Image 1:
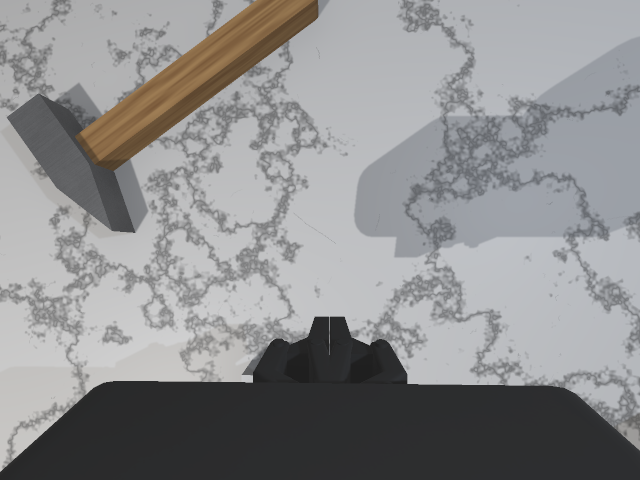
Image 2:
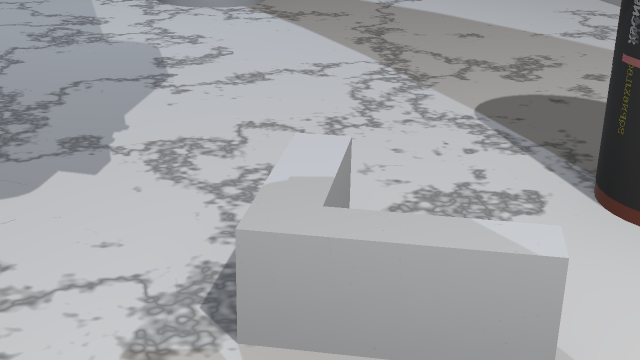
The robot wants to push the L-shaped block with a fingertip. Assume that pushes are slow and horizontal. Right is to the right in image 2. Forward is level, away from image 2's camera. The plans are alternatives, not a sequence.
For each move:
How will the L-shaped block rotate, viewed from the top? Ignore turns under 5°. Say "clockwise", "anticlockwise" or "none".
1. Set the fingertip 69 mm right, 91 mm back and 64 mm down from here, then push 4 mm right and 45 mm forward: anticlockwise
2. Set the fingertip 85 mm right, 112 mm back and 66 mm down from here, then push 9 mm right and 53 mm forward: anticlockwise
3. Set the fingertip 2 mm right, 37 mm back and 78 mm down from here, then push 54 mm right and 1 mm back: none
